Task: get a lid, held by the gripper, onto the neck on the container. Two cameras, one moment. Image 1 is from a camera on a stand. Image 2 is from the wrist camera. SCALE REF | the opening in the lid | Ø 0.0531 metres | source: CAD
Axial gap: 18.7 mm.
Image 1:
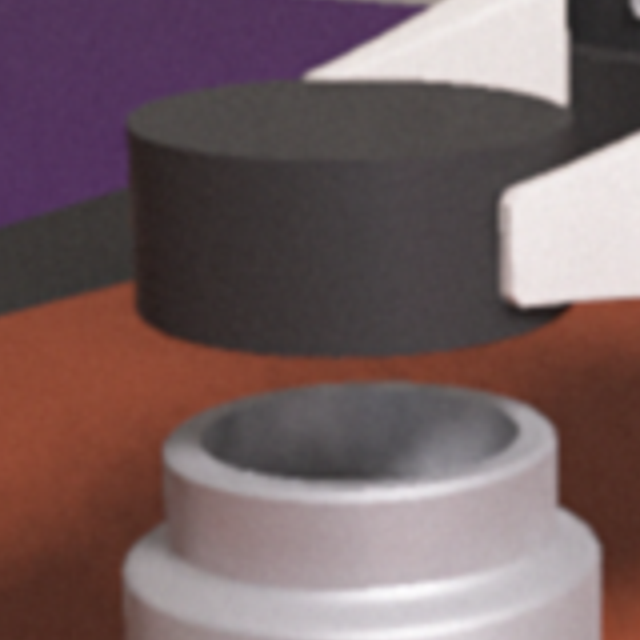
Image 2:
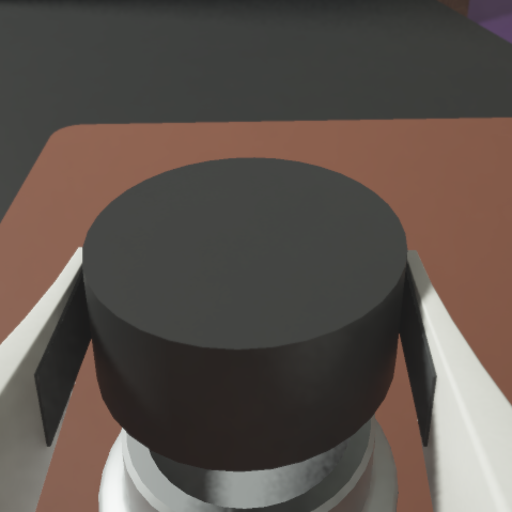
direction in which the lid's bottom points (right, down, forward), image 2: [-0.03, 0.92, 0.40]
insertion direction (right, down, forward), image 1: [-0.03, 0.96, 0.26]
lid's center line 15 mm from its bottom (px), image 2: [248, 278]
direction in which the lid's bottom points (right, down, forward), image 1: [-0.03, 0.96, 0.26]

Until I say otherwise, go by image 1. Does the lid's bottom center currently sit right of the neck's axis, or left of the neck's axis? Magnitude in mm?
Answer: 0 mm
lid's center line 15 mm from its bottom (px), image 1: [355, 192]
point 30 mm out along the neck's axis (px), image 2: [249, 294]

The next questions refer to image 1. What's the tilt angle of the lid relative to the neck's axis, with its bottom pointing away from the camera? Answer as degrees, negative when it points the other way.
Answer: 0
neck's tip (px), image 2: [250, 409]

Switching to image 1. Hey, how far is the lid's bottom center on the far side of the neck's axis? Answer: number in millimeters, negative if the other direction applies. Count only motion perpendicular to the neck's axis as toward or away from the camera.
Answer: 0
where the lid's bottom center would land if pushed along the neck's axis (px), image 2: [249, 409]
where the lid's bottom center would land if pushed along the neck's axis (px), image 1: [361, 433]
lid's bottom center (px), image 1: [358, 301]
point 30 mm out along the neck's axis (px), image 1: [355, 219]
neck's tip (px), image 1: [361, 433]
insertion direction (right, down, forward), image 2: [-0.03, 0.92, 0.40]
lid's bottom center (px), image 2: [248, 340]
